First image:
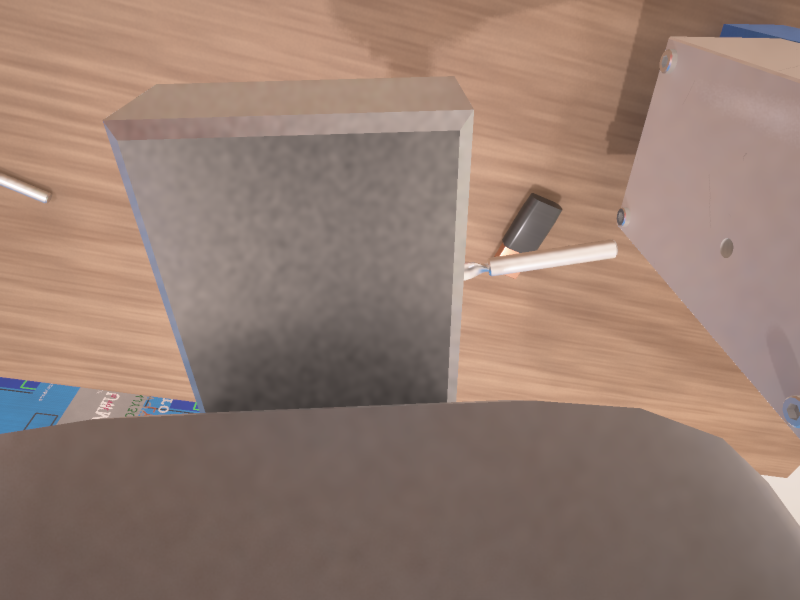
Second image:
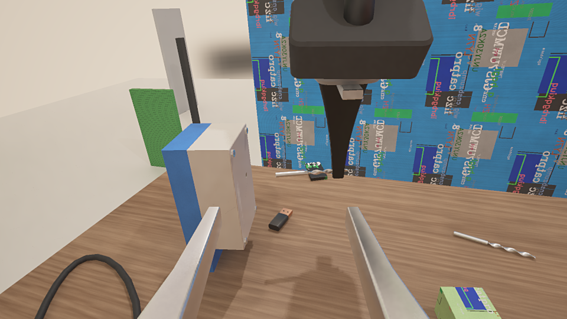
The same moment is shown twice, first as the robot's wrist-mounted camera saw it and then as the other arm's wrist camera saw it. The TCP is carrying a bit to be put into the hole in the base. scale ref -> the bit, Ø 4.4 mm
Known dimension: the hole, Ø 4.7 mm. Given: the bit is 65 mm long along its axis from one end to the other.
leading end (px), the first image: (615, 248)
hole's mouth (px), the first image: (726, 248)
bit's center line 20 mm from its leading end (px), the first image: (528, 261)
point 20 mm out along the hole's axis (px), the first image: (642, 248)
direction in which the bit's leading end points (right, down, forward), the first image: [0.99, -0.15, -0.08]
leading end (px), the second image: (275, 175)
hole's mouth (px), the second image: (246, 175)
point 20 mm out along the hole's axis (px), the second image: (268, 175)
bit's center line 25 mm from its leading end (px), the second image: (303, 173)
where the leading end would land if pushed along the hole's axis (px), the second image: (246, 175)
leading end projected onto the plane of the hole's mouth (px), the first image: (726, 248)
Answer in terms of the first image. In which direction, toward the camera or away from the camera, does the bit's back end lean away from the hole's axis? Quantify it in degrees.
away, 6°
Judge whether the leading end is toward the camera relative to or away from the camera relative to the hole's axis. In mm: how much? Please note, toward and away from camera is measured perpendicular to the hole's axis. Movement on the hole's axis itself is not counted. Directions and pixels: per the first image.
0.0 mm
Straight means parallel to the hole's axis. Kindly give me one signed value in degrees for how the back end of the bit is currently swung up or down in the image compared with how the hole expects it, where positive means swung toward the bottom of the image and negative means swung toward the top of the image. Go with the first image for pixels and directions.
+9°
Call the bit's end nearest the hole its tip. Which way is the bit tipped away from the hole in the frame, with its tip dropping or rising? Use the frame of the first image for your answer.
rising
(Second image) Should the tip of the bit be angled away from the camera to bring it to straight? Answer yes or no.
yes
